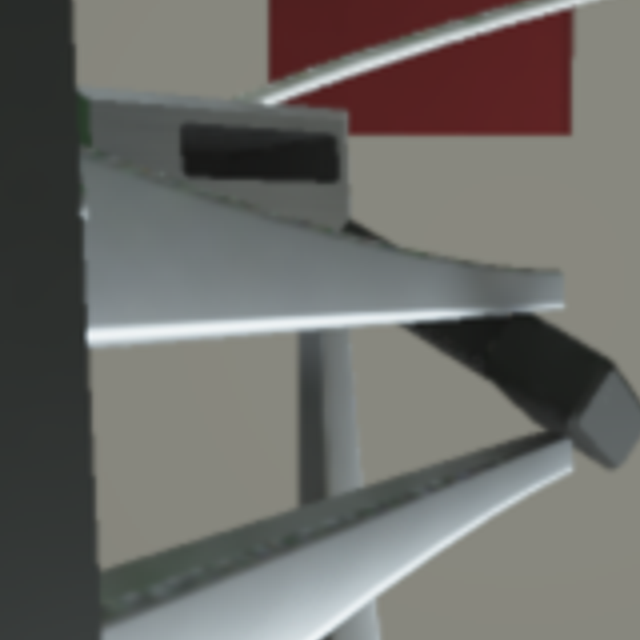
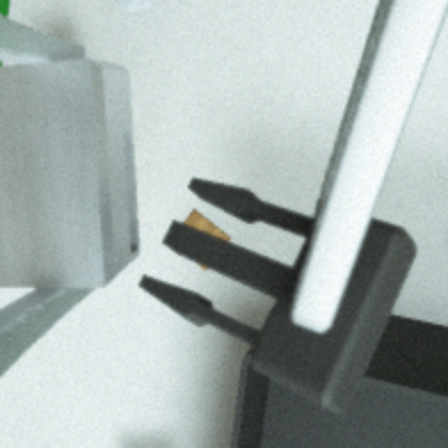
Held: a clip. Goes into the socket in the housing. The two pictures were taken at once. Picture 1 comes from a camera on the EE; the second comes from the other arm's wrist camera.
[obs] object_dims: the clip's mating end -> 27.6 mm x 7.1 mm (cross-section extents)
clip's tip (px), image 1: (367, 269)
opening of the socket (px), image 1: (264, 154)
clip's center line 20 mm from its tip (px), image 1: (475, 335)
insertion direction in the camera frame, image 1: [-0.74, 0.04, 0.67]
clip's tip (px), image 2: (174, 236)
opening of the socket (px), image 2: (131, 190)
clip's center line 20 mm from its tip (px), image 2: (254, 270)
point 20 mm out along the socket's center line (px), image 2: (217, 187)
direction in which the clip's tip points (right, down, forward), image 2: [-0.66, -0.21, 0.72]
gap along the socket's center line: 13 mm
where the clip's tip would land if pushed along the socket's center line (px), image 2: (114, 237)
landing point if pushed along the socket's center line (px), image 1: (312, 273)
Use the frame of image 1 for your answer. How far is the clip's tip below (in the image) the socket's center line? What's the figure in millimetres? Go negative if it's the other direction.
19
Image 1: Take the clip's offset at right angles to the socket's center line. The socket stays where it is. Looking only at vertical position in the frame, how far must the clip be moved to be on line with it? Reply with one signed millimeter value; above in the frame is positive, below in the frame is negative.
+19 mm
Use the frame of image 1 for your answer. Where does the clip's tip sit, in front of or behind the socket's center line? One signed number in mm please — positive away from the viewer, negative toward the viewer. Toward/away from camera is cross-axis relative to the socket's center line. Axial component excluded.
6
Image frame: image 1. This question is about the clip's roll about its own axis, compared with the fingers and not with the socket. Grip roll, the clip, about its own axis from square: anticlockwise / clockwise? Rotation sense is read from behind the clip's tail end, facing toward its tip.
clockwise
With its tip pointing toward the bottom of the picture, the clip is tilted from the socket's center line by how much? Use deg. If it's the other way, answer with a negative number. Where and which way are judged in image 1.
-32
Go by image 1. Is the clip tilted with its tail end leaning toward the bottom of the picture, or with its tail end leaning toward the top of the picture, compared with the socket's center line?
down
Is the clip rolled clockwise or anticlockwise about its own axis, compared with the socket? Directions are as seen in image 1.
clockwise
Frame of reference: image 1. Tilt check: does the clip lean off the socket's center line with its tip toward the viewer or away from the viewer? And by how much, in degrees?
13° toward
